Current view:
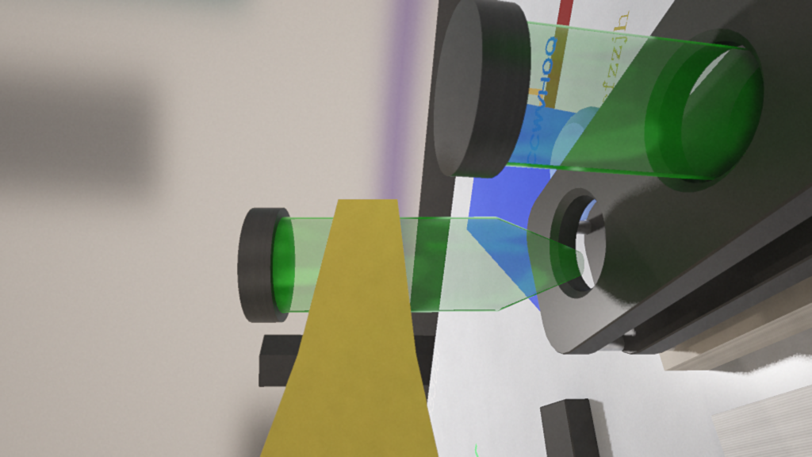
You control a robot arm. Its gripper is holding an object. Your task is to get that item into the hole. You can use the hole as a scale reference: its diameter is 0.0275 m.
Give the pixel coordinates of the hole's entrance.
(574, 243)
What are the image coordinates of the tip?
(580, 263)
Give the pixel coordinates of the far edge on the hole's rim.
(552, 243)
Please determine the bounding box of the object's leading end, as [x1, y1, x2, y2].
[576, 251, 584, 275]
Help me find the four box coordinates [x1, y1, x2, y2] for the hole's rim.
[552, 194, 601, 291]
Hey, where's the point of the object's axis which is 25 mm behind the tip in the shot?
(489, 263)
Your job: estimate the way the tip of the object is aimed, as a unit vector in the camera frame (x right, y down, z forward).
[1.00, 0.00, 0.02]
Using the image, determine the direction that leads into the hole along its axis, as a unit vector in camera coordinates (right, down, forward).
[0.98, 0.04, 0.18]
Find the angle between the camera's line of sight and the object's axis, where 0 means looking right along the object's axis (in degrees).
70
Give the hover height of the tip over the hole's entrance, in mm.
0.7
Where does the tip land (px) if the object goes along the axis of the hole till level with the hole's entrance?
(582, 263)
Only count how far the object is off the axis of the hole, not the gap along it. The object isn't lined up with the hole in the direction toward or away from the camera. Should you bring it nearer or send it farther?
Farther
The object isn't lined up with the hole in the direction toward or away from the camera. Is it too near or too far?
Too near
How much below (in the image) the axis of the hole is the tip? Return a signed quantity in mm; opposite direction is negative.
5.7
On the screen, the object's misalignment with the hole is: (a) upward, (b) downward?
(b) downward
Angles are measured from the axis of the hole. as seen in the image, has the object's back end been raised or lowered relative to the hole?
it's been lowered.
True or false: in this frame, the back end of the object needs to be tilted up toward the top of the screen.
True
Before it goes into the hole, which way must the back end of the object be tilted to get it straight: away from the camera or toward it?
The back end must be tilted 9° toward the camera.
